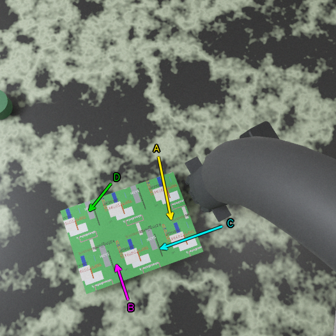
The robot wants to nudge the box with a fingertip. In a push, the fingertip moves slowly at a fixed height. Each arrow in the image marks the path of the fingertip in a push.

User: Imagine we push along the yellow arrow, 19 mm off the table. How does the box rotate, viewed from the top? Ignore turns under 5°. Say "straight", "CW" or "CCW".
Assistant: CW
